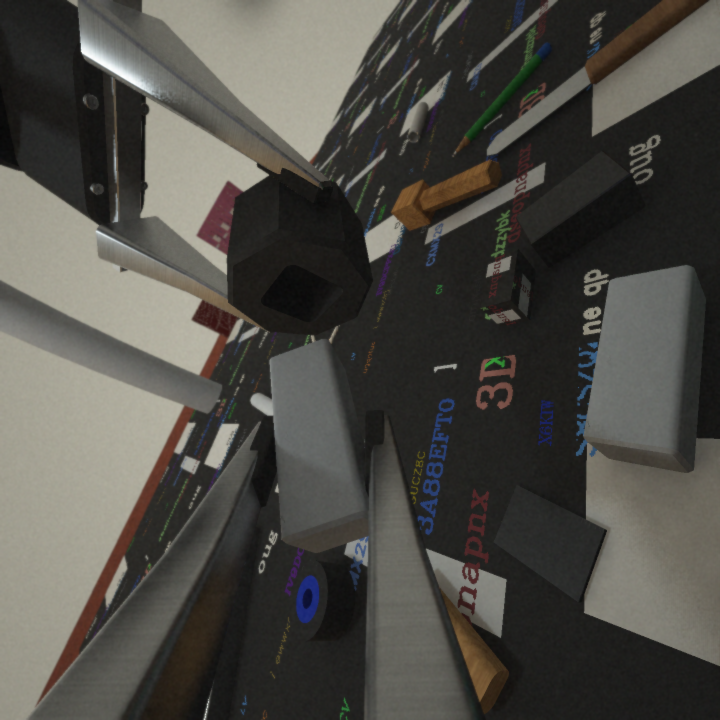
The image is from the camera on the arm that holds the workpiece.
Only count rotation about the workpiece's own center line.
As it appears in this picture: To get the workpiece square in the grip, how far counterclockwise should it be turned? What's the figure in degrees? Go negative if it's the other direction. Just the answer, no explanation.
-11
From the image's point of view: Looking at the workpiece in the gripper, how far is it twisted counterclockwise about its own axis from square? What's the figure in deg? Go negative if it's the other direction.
11
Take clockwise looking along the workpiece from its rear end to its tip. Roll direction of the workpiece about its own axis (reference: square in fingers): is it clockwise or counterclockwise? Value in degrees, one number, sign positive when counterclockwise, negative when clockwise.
11
